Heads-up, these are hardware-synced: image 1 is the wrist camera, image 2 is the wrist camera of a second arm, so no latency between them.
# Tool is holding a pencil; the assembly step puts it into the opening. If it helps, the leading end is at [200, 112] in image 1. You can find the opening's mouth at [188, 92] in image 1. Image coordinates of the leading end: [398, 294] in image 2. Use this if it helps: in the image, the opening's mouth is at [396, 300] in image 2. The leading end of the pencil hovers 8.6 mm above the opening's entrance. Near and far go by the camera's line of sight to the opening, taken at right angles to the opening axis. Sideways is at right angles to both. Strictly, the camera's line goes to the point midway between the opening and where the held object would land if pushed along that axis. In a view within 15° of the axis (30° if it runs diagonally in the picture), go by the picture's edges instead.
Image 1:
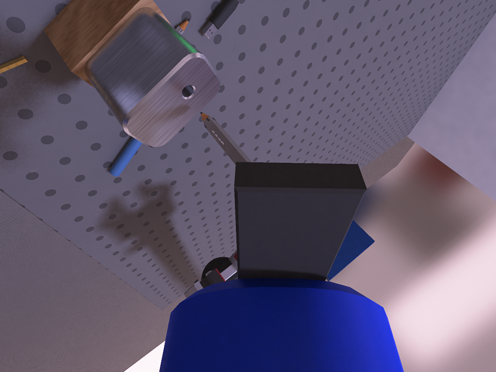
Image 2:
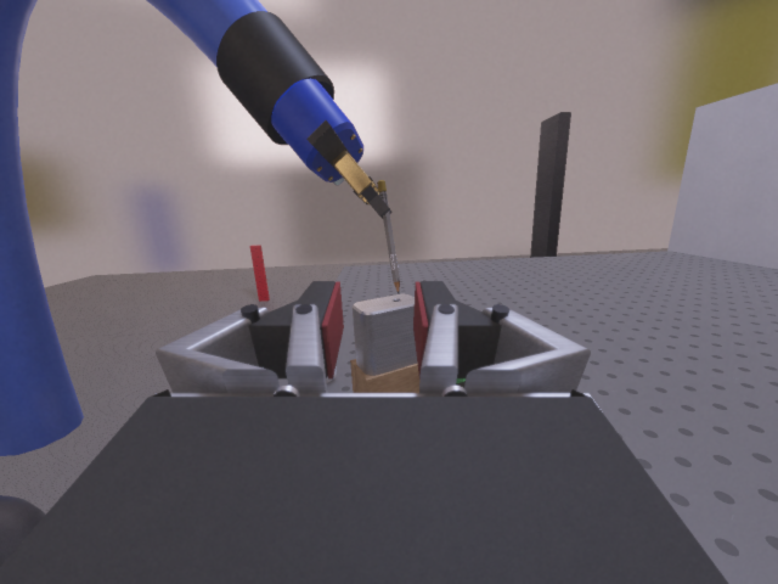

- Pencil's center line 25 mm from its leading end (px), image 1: [219, 134]
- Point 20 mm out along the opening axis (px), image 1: [207, 111]
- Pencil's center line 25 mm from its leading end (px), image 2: [394, 266]
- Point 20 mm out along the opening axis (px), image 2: [395, 279]
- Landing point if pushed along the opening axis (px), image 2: [398, 303]
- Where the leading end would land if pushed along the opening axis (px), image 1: [193, 104]
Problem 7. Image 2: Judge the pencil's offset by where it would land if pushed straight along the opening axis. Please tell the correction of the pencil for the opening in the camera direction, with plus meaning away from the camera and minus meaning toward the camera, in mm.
+9.8 mm
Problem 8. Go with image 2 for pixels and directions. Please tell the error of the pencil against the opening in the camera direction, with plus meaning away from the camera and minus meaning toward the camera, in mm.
-9.8 mm
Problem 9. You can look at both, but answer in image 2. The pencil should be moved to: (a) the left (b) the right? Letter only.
a
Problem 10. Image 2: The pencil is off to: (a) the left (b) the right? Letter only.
b
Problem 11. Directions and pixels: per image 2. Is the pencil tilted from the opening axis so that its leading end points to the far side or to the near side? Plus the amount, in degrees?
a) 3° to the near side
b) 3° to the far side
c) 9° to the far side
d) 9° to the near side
d
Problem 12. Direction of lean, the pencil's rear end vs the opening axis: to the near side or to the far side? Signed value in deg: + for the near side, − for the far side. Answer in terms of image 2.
-9
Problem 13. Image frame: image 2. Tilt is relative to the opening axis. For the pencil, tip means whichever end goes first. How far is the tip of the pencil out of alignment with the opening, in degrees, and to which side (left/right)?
7 degrees, right
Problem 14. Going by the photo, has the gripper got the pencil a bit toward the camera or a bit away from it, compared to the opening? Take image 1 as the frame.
A bit away from the camera, 9.6 mm.
